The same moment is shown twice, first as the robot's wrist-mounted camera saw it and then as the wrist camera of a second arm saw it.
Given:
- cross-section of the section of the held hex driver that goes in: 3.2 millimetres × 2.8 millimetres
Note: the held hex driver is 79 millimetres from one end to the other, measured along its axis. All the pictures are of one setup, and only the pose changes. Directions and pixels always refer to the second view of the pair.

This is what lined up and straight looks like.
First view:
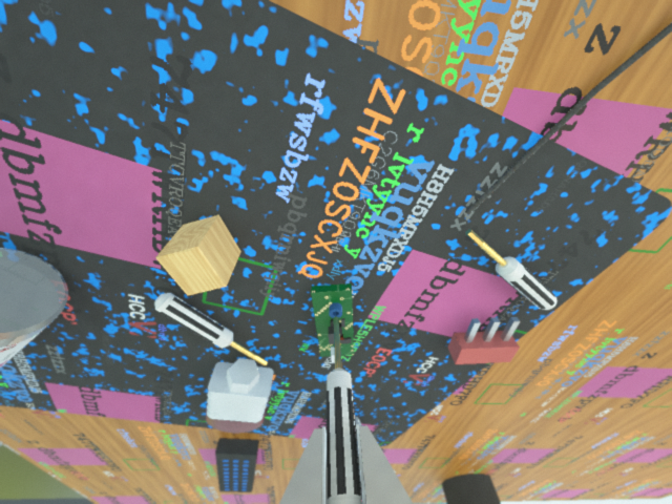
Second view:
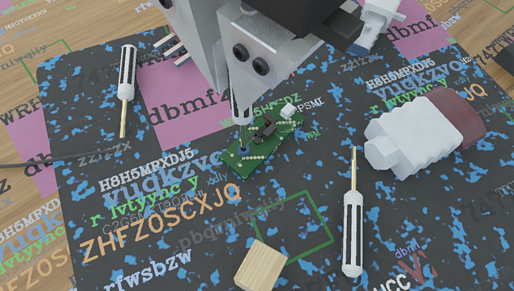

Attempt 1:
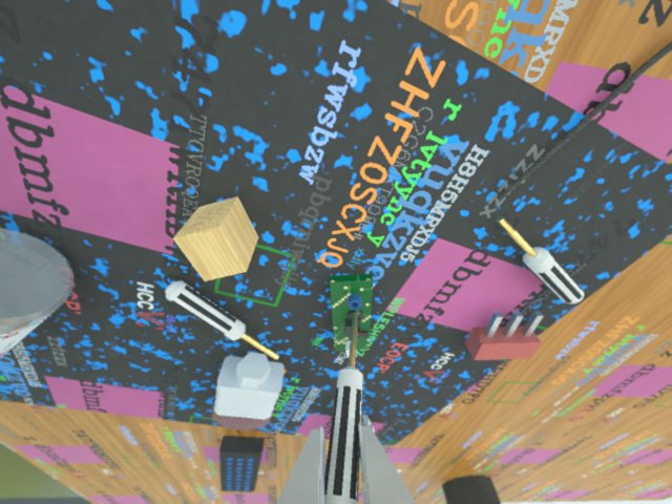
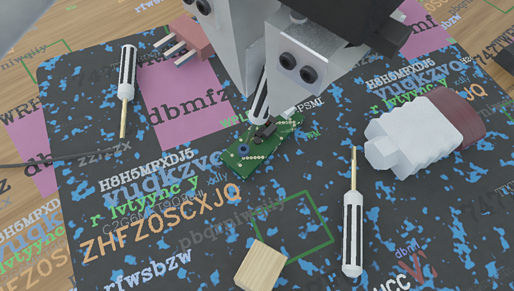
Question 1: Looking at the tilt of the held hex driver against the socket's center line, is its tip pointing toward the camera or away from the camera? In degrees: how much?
3.3° away
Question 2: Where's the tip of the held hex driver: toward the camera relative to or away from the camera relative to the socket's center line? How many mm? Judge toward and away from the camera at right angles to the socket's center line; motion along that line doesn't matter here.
3 mm away
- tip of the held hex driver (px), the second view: (247, 142)
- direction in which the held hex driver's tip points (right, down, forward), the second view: [-0.19, 0.42, 0.89]

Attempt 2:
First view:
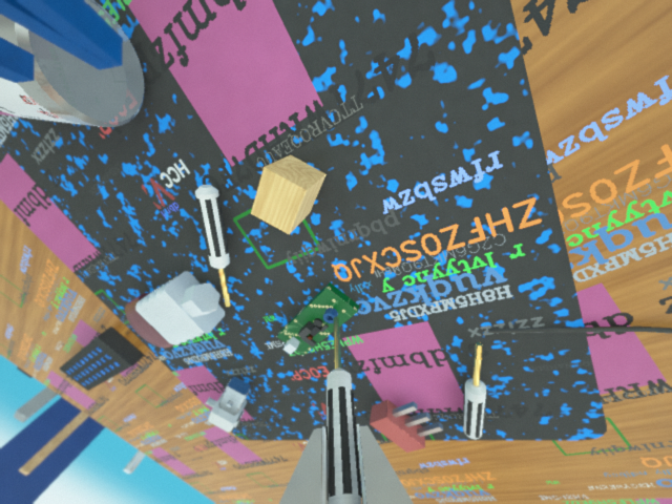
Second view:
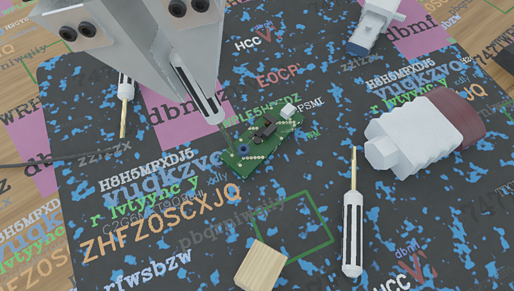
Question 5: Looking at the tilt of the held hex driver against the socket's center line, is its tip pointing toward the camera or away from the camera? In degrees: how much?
9.0° toward
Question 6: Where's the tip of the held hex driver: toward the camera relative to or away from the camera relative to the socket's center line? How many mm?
3 mm toward
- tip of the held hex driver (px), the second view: (235, 151)
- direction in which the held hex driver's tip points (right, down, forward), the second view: [0.27, 0.57, 0.78]
